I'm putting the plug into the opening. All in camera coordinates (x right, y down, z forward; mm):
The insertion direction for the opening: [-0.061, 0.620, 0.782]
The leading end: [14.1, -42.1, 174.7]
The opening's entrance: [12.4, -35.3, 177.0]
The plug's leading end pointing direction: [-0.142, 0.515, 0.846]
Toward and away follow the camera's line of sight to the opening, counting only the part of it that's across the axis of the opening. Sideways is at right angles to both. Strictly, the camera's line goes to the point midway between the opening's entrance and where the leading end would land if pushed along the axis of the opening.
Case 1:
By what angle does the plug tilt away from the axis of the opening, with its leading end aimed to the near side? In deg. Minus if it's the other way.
-6

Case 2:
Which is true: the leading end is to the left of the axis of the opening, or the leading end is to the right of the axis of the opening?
right

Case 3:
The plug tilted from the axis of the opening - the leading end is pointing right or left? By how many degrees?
left, 6°

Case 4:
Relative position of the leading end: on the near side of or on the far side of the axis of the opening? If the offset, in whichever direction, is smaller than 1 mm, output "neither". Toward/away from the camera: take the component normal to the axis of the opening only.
far side
